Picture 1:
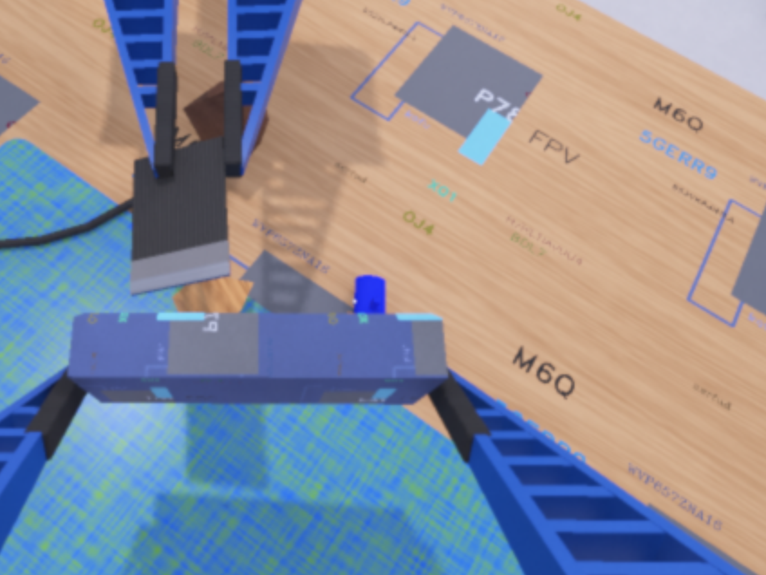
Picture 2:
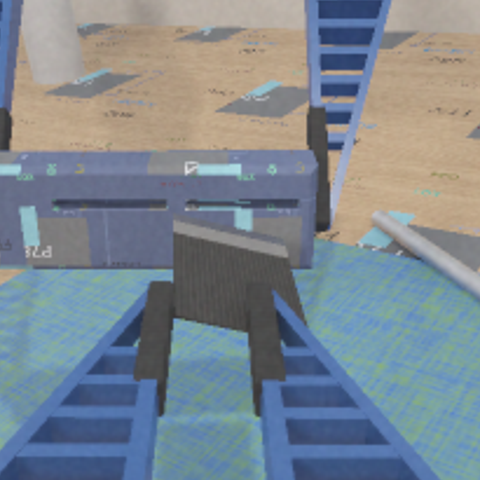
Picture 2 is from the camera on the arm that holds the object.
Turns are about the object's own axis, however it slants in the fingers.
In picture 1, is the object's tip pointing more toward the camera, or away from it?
Toward

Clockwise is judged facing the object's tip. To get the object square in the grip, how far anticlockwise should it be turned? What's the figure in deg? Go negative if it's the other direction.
-15
